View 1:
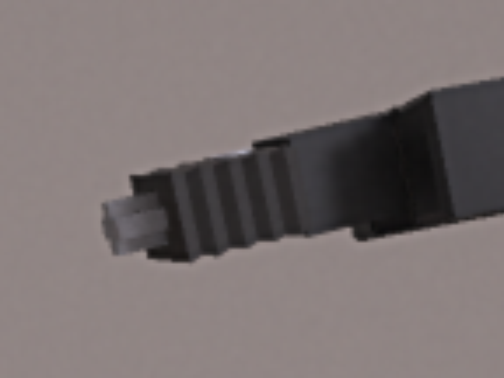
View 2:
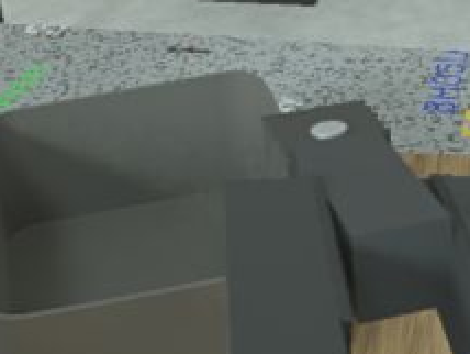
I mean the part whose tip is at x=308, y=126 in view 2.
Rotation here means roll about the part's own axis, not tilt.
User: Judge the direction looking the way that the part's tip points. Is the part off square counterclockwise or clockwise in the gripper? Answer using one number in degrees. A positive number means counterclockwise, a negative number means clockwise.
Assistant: 7
